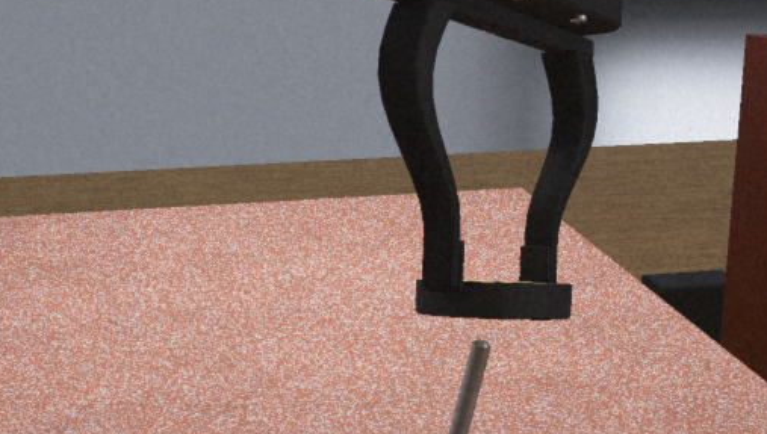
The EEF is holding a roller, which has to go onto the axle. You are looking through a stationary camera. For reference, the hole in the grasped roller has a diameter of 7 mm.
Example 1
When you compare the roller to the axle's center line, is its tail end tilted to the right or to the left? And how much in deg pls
13° left

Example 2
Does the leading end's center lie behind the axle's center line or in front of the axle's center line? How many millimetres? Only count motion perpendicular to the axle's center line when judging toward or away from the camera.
Can't tell exactly from this view: probably between 4 mm in front and 6 mm behind. I'd look again from closer, or from another side.

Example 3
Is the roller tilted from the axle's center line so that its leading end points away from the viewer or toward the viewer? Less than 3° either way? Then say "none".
toward

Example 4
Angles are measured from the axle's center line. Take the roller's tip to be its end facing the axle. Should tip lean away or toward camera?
away

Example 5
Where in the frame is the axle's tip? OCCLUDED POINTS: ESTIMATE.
[482, 341]

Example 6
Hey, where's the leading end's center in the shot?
[492, 315]

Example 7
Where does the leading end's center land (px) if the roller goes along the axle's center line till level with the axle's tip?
[485, 340]
